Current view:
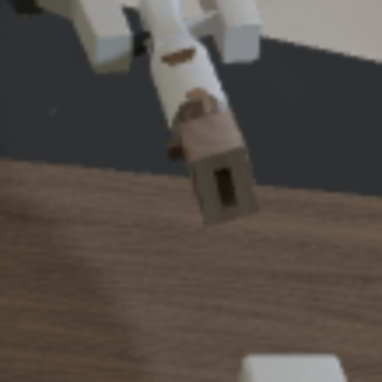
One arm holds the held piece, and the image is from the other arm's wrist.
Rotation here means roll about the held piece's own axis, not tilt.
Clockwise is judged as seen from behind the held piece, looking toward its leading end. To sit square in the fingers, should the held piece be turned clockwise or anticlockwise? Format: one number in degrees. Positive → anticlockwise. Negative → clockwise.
14
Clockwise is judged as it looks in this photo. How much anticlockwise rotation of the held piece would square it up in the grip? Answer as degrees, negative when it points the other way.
-14
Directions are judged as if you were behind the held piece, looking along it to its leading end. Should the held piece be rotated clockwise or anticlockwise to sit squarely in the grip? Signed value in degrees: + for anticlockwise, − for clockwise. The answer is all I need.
14
